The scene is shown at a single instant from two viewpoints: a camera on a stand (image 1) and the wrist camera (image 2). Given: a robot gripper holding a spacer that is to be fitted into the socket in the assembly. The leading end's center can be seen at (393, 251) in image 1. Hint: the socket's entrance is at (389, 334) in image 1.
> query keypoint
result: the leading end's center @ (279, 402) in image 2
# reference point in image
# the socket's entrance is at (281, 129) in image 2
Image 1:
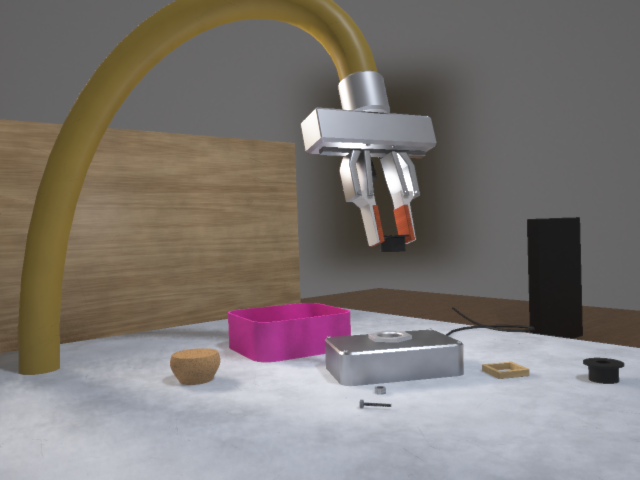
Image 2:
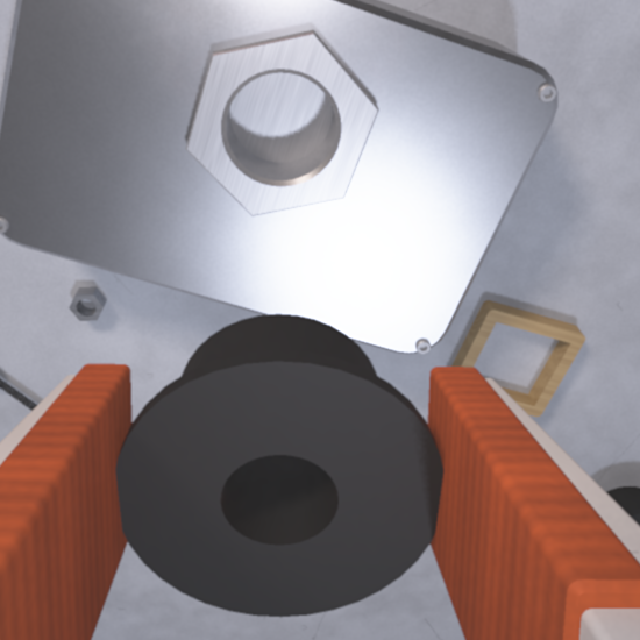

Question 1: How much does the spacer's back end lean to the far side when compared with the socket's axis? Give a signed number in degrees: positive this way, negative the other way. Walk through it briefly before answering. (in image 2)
If it were straight, the spacer would be seen about 38° from end-on
It's seen about 37° from end-on
Its back end leans 38 - 37 = 1° to the near side, so its leading end points to the far side
Answer: -1
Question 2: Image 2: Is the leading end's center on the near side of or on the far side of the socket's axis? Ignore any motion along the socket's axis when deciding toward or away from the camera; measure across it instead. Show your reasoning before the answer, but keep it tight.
Image 2: leading end at (279, 402), socket at (281, 129)
Image 1: leading end at (393, 251), socket at (389, 334)
Let g be the gap along the axis, d the offset away from image 2's camera, and s the offset to the right in image 2
s ≈ -0.3 mm
In image 2 it looks 34.3 mm out along the axis: 0.27 g + 0.96 d = 34.3
In image 1 it looks 85.2 mm out along the axis: 0.98 g - 0.15 d + 0.11 s = 85.2
Solving: g = 88.6 mm, d = 10.8 mm
Answer: far side
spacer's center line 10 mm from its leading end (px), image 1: (392, 241)
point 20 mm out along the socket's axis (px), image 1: (389, 315)
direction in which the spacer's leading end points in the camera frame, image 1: [0.04, 1.00, 0.01]
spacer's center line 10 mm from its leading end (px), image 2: (279, 455)
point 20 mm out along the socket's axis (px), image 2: (281, 155)
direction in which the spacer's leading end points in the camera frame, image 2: [0.00, -0.41, 0.91]
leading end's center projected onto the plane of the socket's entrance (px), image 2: (280, 174)
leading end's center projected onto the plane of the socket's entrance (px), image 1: (396, 336)
